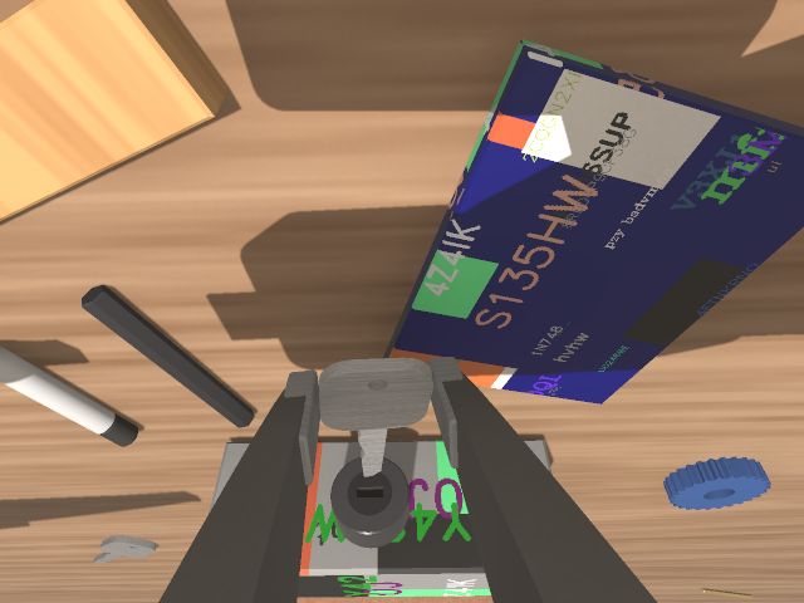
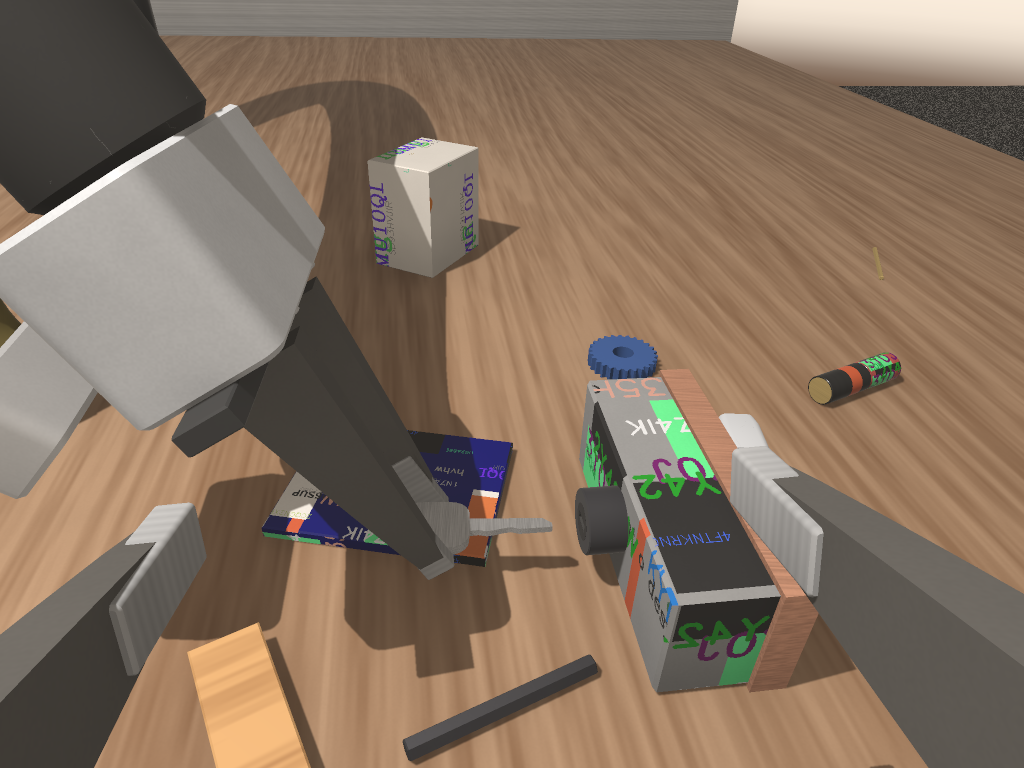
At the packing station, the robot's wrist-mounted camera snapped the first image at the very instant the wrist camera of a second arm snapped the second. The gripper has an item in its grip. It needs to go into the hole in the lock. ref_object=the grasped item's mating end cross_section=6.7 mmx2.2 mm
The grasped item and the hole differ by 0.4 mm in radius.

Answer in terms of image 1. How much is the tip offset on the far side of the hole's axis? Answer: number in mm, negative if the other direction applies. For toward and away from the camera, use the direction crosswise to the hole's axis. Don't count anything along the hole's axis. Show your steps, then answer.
Image 1: tip at (367, 472), hole at (369, 492)
Image 2: tip at (552, 527), hole at (581, 521)
Let g be the gap along the axis, d the offset away from image 1's camera, and s the offset to the right in image 1
s ≈ 0.2 mm
In image 1 it looks 5.0 mm out along the axis: 0.36 g + 0.93 d = 5.0
In image 2 it looks 10.1 mm out along the axis: 0.98 g + 0.12 d + 0.17 s = 10.1
Solving: g = 10.1 mm, d = 1.5 mm
=> 1.5
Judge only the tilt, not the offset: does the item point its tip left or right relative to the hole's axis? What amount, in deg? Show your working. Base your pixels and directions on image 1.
Tip at (367, 472)
50 mm back along its center line: (378, 367)
If it were straight, that would be at (352, 367)
The difference has a component of 25.3 px right
At about 5.17 px/mm, that's 25.3 / 5.17 = 4.9 mm
Its rear end leans asin(4.9 / 50) = 6° that way, so its tip points left
=> 6° left
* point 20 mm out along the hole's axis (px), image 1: (365, 462)
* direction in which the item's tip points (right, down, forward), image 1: [-0.09, 0.67, 0.74]
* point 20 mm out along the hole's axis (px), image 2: (522, 525)
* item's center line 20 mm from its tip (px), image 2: (492, 527)
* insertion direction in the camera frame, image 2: [0.99, -0.05, 0.12]
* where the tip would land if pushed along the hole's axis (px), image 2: (581, 524)
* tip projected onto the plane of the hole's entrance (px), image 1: (369, 486)
